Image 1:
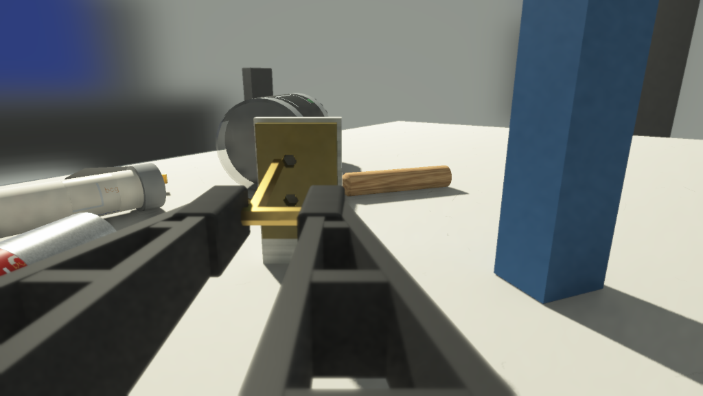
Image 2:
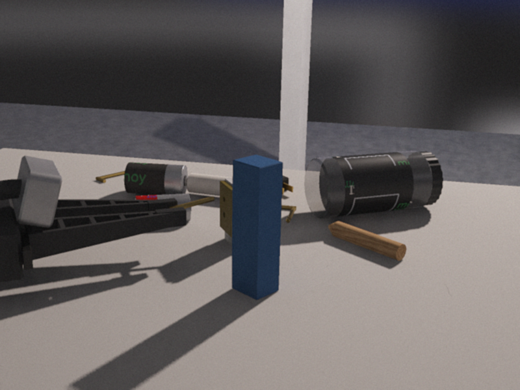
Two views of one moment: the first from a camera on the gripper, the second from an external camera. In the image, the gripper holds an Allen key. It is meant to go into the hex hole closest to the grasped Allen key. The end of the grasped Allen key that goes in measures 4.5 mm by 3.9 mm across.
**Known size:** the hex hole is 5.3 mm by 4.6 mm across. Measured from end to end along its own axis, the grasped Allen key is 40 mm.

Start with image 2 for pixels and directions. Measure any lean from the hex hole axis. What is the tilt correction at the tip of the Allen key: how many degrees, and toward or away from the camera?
3° away from the camera
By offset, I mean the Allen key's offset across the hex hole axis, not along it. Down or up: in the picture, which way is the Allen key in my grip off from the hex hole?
up
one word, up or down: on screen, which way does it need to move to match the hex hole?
down
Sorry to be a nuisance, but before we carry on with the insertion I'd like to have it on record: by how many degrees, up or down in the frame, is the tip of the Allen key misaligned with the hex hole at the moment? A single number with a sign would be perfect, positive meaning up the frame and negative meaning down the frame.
+8°
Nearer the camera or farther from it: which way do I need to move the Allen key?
Nearer the camera.
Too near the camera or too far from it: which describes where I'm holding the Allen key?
Too far from it.
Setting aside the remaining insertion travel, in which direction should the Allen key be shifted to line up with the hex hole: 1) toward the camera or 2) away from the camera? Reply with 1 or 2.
1
